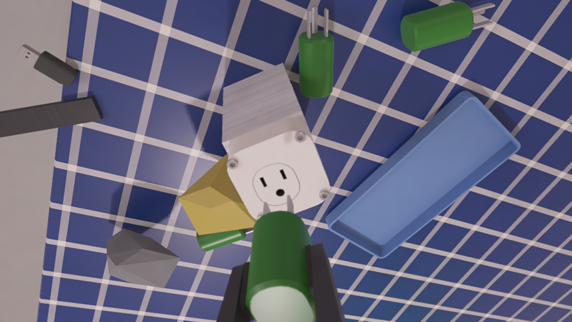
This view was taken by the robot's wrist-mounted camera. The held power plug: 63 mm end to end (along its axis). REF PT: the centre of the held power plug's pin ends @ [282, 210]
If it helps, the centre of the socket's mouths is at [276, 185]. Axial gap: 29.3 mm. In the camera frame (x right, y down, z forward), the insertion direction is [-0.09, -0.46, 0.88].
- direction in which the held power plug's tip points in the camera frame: [-0.01, -0.50, 0.87]
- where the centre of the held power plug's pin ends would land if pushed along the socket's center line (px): [278, 182]

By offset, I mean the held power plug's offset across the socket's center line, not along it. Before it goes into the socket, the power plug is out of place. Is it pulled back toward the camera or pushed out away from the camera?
Pulled back

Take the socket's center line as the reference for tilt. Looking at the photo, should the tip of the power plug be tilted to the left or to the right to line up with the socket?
To the left.

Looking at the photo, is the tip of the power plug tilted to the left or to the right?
To the right.

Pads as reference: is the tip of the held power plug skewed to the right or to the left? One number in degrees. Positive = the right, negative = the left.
0

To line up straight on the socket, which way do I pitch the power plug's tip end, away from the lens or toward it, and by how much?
Away from the lens, 2°

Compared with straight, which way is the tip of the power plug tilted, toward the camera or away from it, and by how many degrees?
Toward the camera, 2°

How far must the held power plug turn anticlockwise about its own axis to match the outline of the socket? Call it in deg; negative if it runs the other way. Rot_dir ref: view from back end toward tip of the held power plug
+2

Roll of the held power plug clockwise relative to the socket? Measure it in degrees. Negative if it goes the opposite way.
+2
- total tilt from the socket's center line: 5 deg
